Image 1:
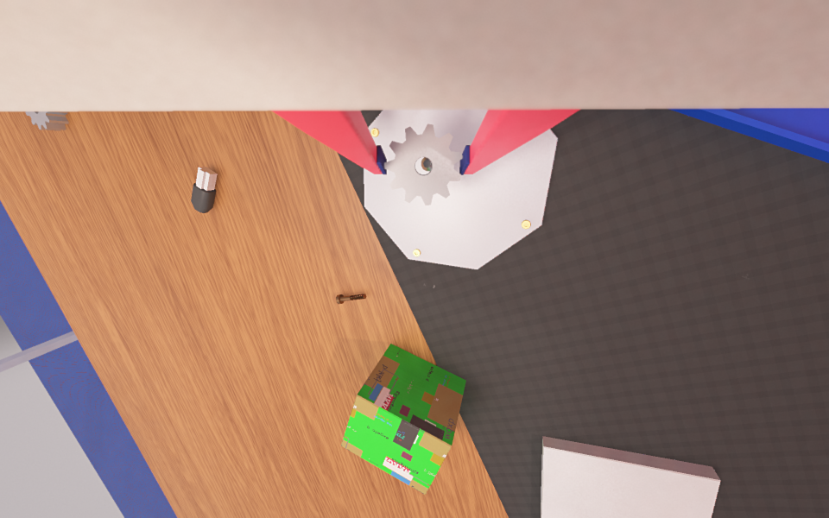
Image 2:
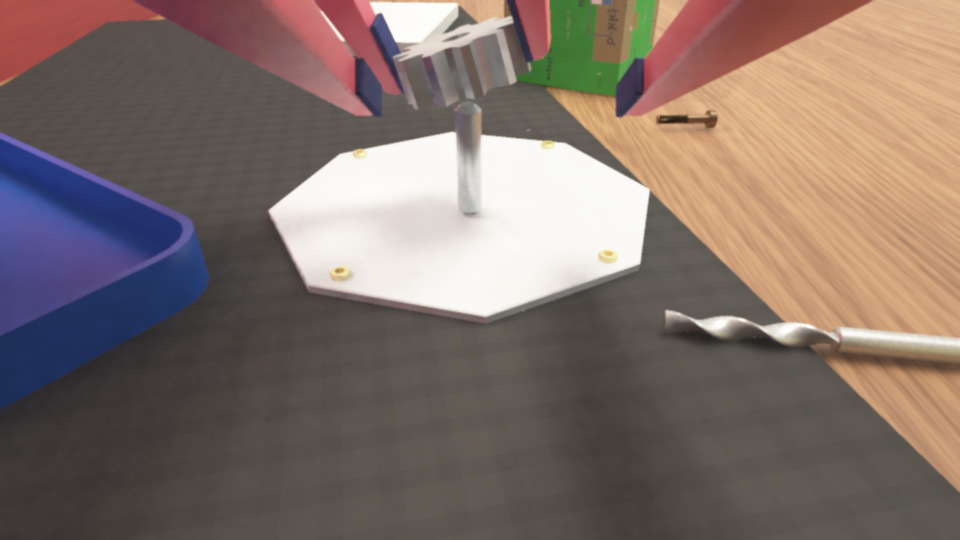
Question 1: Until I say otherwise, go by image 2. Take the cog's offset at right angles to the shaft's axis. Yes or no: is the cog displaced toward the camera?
No
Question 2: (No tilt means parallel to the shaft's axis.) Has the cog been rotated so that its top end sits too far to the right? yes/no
no
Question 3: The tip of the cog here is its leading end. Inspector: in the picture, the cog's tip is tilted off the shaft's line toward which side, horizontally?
Right
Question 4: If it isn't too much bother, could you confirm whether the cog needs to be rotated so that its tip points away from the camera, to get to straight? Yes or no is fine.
Yes
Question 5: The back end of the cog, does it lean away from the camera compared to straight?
Yes
